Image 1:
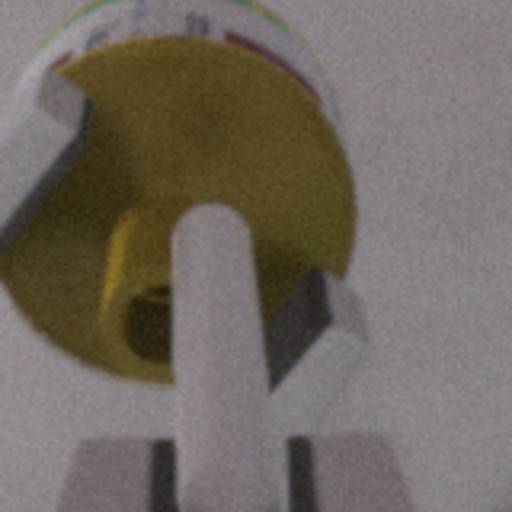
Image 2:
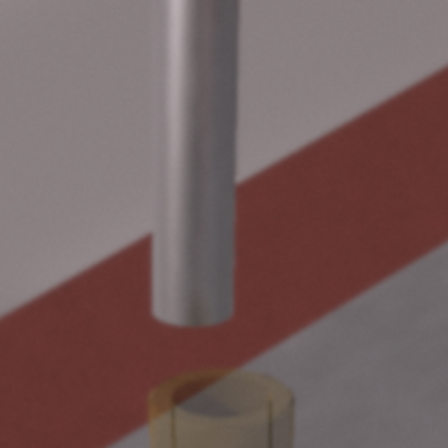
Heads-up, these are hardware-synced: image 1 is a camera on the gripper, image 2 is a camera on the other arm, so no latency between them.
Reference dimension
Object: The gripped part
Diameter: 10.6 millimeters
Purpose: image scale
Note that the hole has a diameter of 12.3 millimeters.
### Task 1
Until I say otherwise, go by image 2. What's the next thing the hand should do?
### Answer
Move the gripped part 3.5 mm to the right and 15.9 mm nearer to the camera. Then slide it straight in.
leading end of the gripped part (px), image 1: [211, 240]
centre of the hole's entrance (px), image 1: [163, 325]
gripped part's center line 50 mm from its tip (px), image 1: [223, 404]
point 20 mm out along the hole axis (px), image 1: [159, 385]
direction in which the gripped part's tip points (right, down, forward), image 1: [-0.05, -0.36, 0.93]
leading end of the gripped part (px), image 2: [192, 312]
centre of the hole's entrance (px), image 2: [221, 396]
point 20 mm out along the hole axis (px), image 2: [219, 240]
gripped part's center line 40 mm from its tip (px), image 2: [196, 2]
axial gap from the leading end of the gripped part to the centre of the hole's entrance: 5.1 mm
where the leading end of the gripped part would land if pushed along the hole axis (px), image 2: [193, 347]
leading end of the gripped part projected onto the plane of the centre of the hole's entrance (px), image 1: [211, 227]
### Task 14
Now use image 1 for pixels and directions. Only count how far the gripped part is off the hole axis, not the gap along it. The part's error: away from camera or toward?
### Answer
Toward the camera.
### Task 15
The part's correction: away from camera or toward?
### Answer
Away from the camera.
